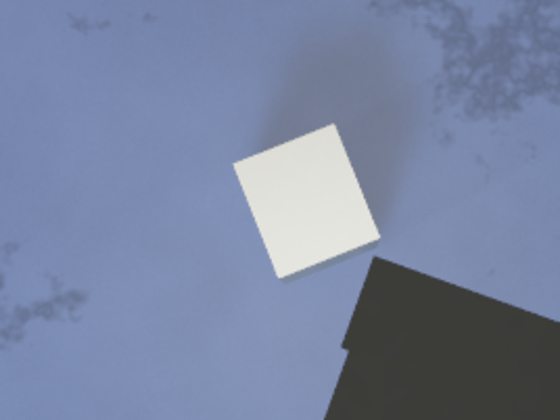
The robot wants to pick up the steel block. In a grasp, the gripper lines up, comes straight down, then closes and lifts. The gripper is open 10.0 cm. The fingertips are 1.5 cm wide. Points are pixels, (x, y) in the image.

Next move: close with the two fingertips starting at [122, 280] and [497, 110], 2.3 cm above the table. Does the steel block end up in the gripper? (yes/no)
yes
